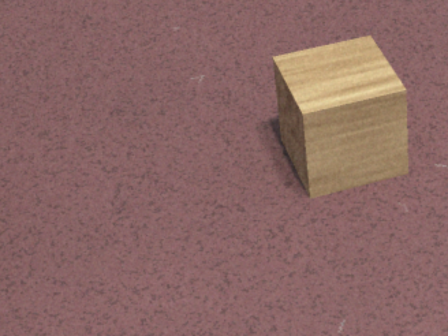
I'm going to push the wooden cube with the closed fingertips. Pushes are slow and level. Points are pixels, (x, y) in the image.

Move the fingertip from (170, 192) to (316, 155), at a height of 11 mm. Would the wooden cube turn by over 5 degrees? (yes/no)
yes
